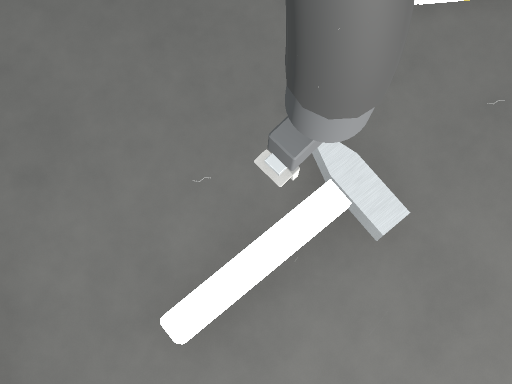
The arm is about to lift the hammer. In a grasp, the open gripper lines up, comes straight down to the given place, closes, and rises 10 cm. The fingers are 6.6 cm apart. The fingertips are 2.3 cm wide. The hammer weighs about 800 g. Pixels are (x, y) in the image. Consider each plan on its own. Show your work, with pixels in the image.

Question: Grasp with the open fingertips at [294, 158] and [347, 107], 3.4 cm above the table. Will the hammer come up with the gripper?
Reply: Way in: clear.
Between the pads: nothing. They close 0.3 cm short of it.
Answer: No.

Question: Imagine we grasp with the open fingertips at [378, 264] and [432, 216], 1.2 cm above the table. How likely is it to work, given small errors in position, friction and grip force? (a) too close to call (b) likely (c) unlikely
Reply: Way in: clear.
Between the pads: nothing. They close 0.4 cm to the side of it.
Answer: c
